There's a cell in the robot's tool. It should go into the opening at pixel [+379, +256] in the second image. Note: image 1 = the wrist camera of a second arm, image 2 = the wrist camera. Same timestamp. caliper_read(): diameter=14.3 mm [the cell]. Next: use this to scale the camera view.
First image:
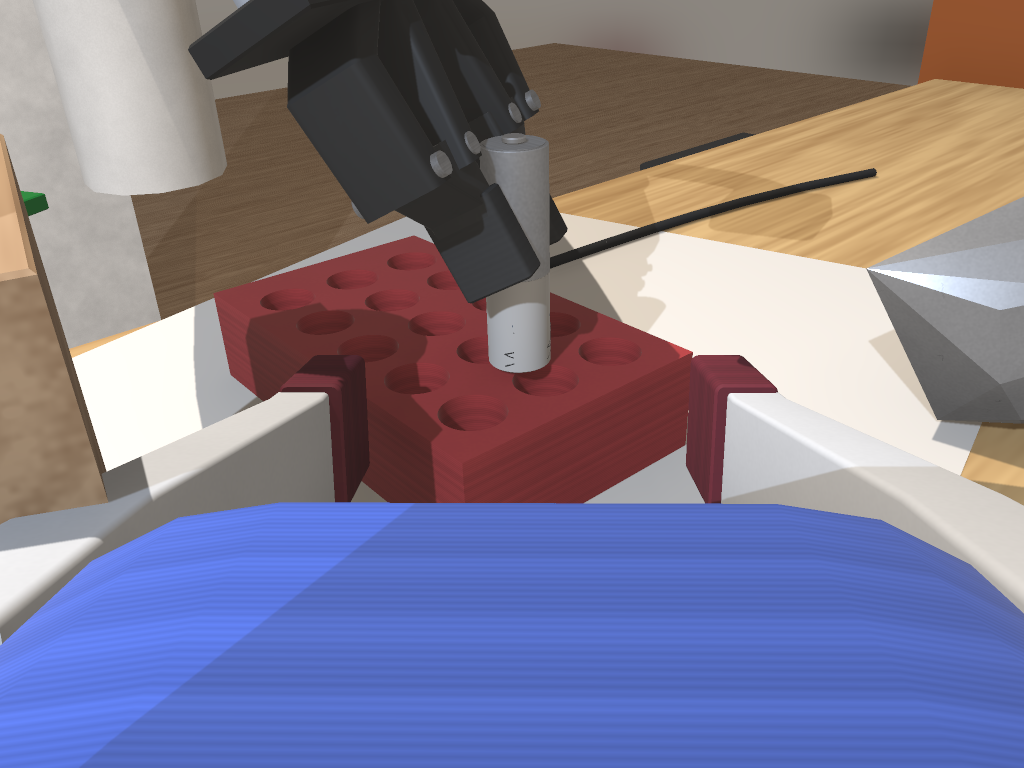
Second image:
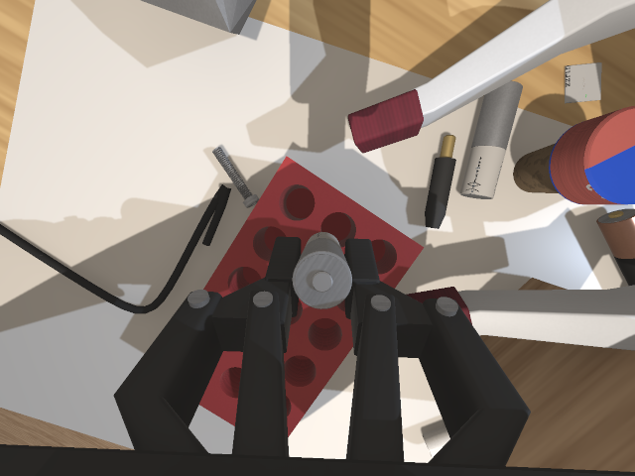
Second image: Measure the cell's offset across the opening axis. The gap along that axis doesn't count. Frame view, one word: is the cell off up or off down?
up

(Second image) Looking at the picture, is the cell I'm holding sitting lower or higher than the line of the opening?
higher

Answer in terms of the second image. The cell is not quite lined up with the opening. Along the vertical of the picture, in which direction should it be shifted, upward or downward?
Downward

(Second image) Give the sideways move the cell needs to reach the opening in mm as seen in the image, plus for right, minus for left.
+24 mm
